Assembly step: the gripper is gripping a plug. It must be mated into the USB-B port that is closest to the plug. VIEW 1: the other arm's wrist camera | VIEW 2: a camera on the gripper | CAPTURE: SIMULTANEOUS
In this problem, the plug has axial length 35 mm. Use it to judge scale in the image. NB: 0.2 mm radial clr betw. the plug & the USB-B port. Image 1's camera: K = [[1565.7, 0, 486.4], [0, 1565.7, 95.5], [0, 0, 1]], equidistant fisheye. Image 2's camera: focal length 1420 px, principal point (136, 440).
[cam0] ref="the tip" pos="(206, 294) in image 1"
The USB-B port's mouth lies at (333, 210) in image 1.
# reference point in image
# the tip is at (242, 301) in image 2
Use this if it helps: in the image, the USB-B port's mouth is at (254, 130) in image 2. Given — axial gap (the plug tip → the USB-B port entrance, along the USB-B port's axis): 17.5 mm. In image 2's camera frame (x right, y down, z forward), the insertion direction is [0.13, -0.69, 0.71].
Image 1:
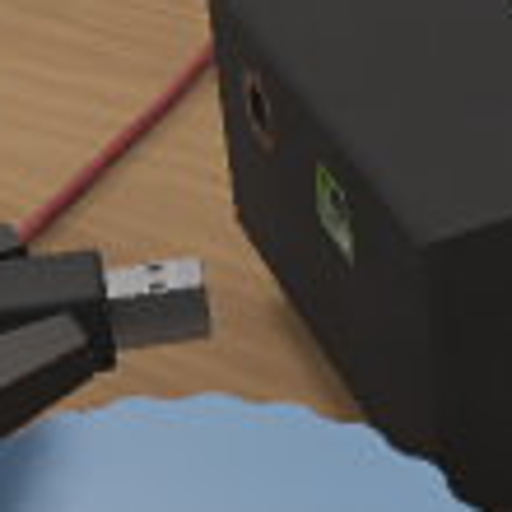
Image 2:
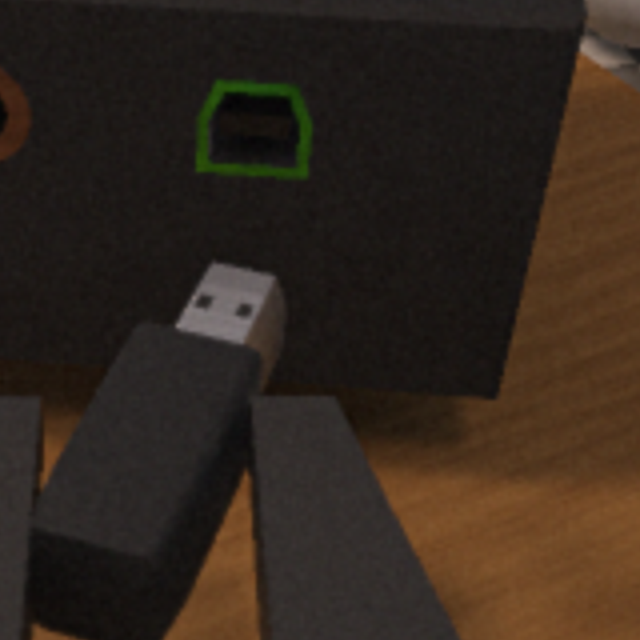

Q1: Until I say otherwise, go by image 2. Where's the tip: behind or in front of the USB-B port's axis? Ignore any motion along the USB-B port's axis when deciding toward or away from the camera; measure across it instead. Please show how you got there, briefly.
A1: Image 2: tip at (242, 301), USB-B port at (254, 130)
Image 1: tip at (206, 294), USB-B port at (333, 210)
Let g be the gap along the axis, d the offset away from image 2's camera, and s the offset to the right in image 2
s ≈ 0.9 mm
In image 2 it looks 14.5 mm out along the axis: 0.53 g + 0.85 d - 0.01 s = 14.5
In image 1 it looks 17.7 mm out along the axis: 0.96 g + 0.17 d - 0.21 s = 17.7
Solving: g = 17.5 mm, d = 6.1 mm
So: Behind

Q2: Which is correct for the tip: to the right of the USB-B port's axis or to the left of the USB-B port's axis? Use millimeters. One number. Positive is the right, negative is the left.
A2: 0.9

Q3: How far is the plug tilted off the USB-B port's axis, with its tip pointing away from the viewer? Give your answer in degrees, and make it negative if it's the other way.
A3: 0

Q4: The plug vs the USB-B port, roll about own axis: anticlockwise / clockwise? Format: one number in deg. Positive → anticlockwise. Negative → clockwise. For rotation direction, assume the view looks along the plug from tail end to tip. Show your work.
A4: Across its tip, its midline runs from (198, 291) to (286, 311)
Matched to the USB-B port, that would run from (198, 291) to (286, 311)
So it's rolled about 0°
So: 0

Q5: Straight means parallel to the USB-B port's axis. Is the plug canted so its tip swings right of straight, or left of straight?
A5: Right

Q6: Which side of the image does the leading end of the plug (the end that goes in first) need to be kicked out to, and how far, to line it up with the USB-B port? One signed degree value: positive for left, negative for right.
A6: 13°
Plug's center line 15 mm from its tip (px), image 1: (83, 311)
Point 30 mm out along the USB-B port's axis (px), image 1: (98, 280)
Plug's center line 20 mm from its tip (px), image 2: (165, 451)
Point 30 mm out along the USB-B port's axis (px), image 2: (226, 339)
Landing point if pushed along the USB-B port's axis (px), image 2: (256, 187)
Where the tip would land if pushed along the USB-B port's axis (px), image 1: (339, 253)

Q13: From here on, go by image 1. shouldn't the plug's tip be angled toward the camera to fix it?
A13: no

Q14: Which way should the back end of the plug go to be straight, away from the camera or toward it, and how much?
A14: Toward the camera, 10 degrees.
